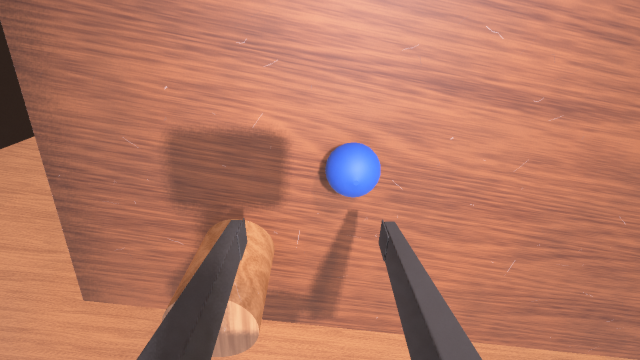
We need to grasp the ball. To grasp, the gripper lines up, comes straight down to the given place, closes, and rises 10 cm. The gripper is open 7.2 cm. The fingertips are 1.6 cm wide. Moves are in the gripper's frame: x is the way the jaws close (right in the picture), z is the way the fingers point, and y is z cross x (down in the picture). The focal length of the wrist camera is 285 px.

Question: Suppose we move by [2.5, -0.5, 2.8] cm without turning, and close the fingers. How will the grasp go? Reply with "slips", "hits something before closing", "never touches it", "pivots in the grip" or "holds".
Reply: slips
